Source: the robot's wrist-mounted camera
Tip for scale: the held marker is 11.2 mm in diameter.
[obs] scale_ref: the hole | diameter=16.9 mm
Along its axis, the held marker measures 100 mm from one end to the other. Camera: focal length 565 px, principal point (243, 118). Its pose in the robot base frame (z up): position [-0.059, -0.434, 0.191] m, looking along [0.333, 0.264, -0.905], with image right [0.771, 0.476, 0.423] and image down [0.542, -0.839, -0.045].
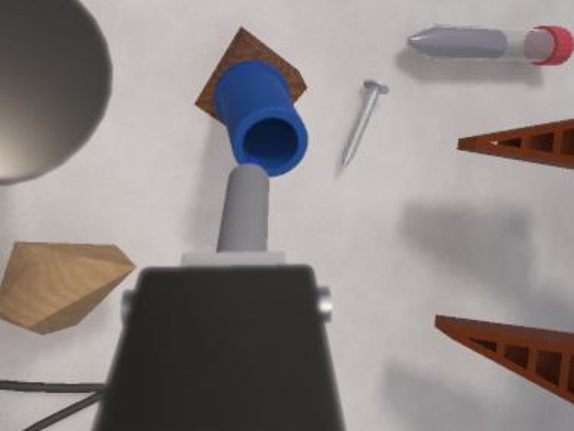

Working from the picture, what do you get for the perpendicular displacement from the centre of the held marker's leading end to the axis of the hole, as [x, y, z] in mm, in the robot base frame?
[2.8, 5.1, 2.9]
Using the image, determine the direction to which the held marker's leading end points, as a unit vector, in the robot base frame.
[0.13, 0.61, -0.78]
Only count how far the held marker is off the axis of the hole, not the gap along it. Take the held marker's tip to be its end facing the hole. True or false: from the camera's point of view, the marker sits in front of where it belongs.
False
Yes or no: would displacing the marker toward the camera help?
Yes
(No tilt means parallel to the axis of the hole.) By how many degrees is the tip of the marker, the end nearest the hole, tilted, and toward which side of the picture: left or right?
10° to the right
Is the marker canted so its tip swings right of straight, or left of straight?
Right
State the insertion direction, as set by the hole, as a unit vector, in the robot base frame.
[0.00, 0.50, -0.87]
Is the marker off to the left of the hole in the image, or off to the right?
It's off to the left.
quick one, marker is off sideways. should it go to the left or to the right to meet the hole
to the right
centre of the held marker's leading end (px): (251, 154)
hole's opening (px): (270, 143)
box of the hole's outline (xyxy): [242, 117, 298, 169]
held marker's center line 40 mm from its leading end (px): (243, 235)
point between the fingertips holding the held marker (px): (235, 304)
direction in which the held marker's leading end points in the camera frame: [0.06, -0.40, 0.91]
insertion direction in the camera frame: [-0.13, -0.38, 0.92]
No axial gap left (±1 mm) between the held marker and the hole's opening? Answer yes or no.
yes
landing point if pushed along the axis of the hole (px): (251, 153)
